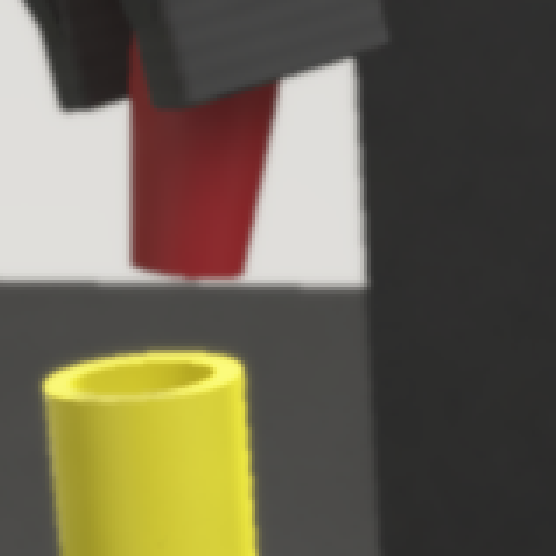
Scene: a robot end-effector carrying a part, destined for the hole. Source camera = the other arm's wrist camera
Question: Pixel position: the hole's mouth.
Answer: (142, 377)
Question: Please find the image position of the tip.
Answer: (186, 268)
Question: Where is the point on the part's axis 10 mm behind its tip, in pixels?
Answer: (197, 165)
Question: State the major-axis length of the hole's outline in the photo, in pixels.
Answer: 149
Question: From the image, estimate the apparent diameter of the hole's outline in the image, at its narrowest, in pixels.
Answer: 33
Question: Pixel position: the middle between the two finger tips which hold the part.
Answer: (215, 82)
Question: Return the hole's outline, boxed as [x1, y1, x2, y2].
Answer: [68, 360, 217, 395]
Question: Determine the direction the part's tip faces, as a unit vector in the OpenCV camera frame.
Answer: [-0.08, 0.95, 0.31]
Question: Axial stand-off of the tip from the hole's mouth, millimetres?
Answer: 10.0 mm
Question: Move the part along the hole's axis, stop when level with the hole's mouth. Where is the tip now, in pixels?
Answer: (194, 368)
